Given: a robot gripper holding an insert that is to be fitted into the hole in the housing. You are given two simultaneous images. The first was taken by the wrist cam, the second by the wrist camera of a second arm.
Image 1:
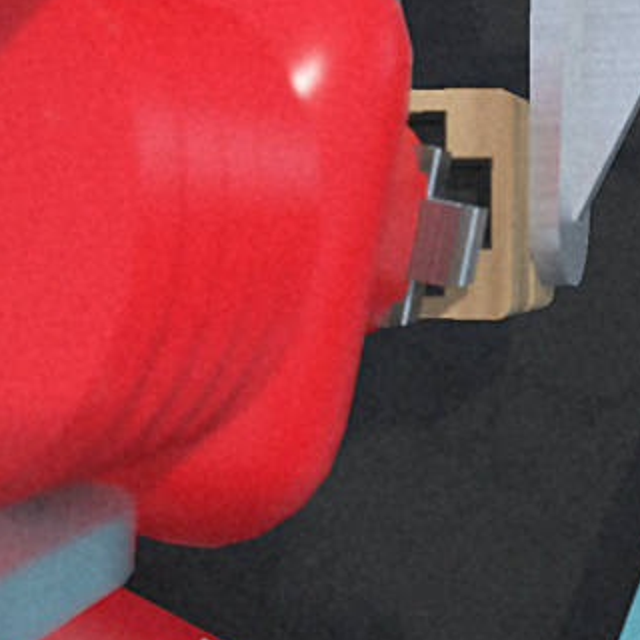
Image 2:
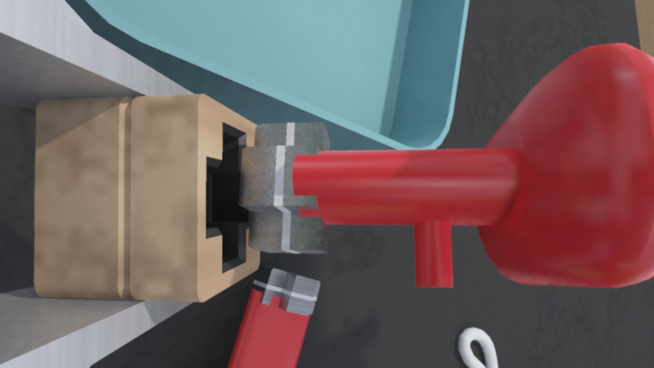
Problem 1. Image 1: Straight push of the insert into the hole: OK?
No. Roll the insert 11° anticlockwise, as seen from its rear end. Shift the insert 3.0 mm toward the top of the picture and 1.2 mm further from the camera. Then push it straight in.
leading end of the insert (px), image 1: (403, 229)
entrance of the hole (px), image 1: (402, 203)
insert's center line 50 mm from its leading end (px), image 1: (173, 226)
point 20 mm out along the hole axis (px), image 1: (335, 198)
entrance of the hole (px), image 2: (235, 197)
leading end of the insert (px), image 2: (259, 190)
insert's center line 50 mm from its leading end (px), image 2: (589, 188)
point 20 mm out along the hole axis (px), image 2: (363, 197)
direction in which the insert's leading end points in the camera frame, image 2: [-0.99, 0.00, 0.13]
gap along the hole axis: 3.0 mm
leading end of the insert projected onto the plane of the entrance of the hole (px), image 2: (241, 190)
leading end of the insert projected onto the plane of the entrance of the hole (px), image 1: (411, 229)
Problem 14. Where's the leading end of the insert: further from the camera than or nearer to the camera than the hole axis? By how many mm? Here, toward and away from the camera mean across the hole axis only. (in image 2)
further, 3.0 mm
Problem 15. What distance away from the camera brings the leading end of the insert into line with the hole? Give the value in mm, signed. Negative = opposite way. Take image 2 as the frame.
-3.0
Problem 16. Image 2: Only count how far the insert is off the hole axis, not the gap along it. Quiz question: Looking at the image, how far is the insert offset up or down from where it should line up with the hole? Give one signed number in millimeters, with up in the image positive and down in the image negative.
+1.1 mm
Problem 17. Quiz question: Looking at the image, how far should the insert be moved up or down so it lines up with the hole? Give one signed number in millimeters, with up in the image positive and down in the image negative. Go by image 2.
-1.1 mm
